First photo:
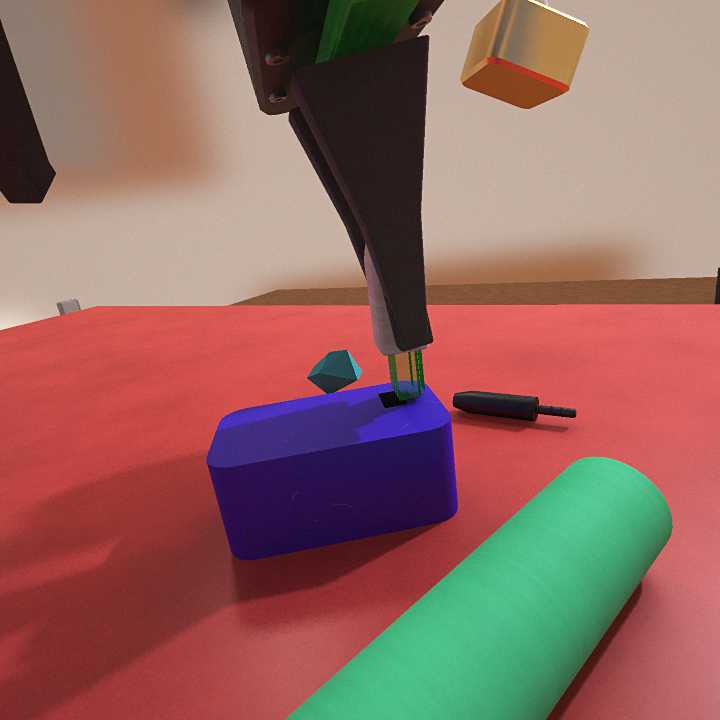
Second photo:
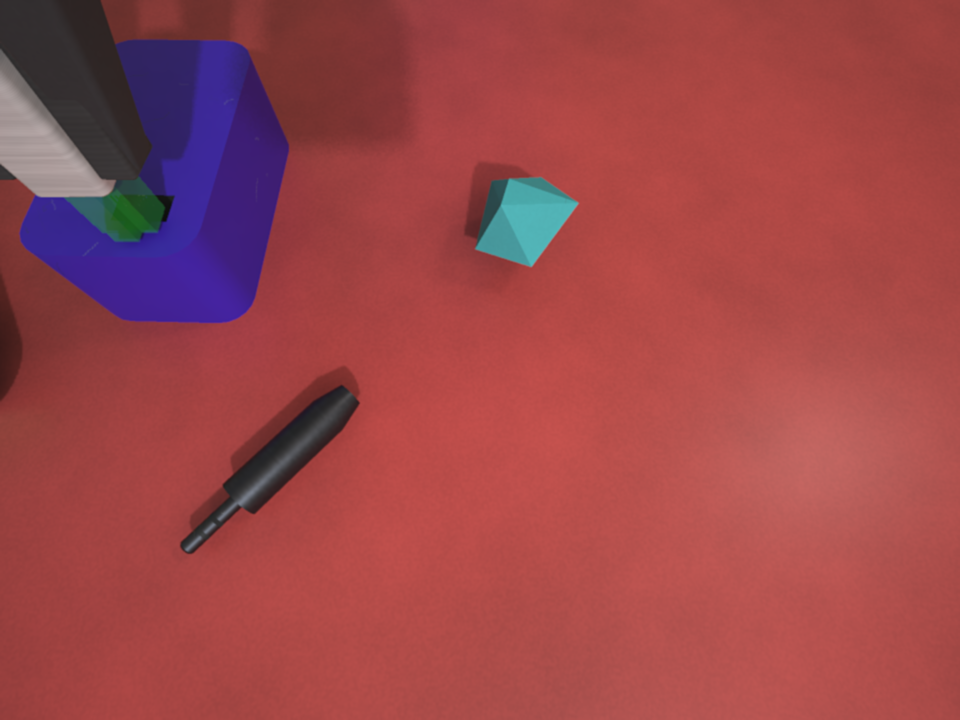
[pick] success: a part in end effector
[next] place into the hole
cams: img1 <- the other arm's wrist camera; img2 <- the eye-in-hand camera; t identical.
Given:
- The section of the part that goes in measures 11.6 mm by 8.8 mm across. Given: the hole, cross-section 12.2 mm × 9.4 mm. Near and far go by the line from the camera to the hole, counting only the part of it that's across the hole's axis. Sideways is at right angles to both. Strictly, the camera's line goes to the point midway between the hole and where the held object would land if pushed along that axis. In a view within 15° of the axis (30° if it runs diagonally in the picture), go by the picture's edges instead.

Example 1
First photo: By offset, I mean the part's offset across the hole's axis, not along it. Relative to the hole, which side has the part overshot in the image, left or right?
Right
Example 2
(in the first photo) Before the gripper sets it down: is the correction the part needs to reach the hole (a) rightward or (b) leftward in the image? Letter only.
b
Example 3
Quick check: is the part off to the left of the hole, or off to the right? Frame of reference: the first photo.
It's off to the right.
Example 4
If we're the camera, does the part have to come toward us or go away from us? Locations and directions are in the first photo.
toward us
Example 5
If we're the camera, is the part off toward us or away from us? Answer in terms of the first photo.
away from us
